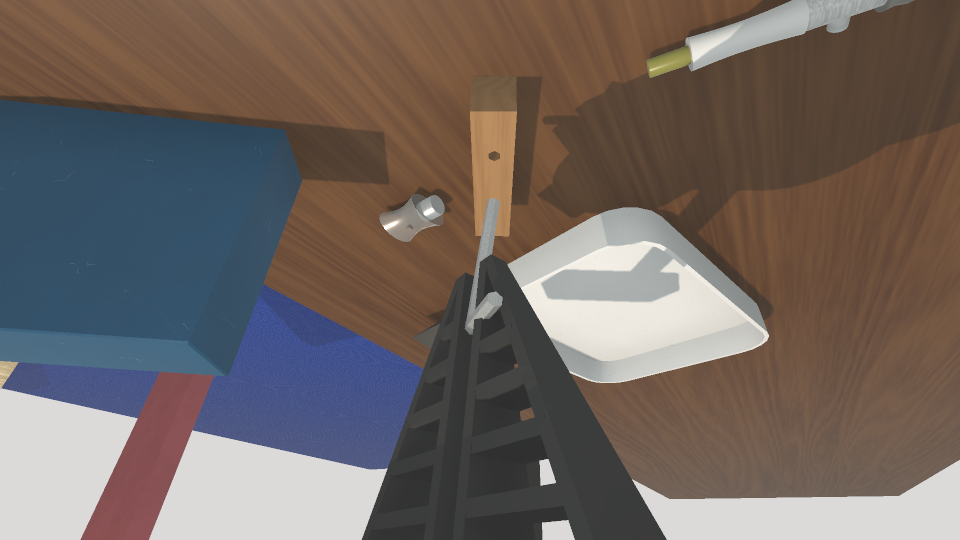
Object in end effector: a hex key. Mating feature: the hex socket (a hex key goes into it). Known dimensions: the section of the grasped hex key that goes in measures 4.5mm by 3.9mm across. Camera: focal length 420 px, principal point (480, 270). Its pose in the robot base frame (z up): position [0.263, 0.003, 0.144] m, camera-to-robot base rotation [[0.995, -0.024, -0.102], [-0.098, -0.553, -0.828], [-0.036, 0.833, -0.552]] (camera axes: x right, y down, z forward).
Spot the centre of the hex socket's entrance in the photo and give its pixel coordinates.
(494, 156)
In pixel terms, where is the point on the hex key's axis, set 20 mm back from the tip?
(485, 248)
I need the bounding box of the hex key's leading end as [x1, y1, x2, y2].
[487, 197, 499, 205]
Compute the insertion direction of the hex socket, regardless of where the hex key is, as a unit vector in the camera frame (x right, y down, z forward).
[0.04, -0.83, 0.55]
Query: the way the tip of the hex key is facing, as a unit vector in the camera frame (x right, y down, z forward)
[0.14, -0.82, 0.56]
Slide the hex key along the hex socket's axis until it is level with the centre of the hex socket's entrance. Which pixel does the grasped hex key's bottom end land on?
(494, 153)
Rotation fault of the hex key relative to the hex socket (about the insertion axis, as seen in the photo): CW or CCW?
CW
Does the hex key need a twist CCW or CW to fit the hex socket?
It needs a 21° twist CCW.
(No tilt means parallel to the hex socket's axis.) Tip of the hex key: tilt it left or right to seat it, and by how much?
Left by 6°
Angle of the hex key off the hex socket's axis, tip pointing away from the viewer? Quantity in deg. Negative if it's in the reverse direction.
+1
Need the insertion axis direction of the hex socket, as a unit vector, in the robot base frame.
[0.00, 0.00, -1.00]
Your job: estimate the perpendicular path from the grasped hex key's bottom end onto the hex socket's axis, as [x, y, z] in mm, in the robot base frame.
[-0.2, -1.2, 0.0]
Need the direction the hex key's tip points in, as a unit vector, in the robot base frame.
[0.10, -0.02, -0.99]
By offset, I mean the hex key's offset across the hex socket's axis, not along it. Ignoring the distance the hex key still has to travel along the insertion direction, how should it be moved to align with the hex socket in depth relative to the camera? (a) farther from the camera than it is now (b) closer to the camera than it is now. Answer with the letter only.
a
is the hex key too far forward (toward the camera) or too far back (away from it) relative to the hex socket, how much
too far forward, 1.2 mm
